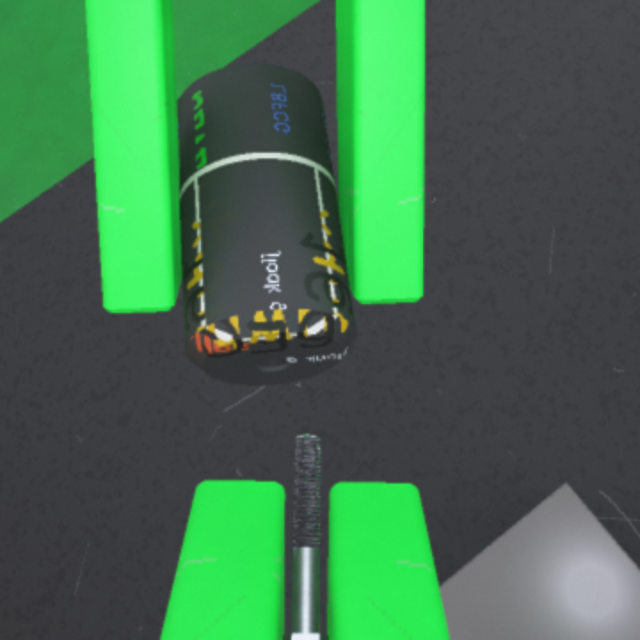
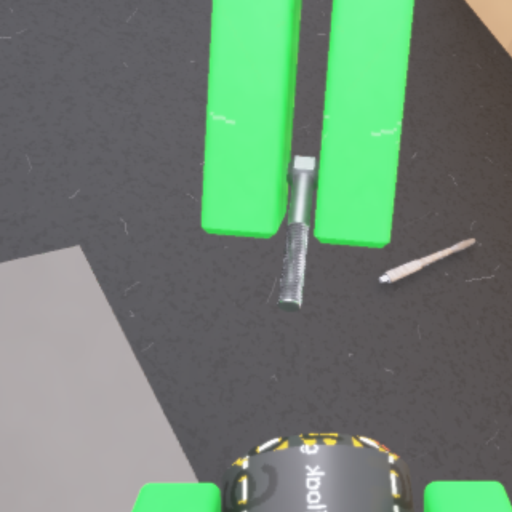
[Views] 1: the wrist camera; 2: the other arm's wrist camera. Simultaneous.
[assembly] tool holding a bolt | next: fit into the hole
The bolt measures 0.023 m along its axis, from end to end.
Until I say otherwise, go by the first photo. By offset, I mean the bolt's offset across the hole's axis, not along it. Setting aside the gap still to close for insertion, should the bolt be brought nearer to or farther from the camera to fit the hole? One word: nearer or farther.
farther
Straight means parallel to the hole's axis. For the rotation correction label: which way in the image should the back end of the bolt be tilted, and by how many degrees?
Right, 7°
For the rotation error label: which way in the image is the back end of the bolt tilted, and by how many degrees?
Left, 7°
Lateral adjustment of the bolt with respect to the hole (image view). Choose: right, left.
Left
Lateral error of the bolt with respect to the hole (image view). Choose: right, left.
Right
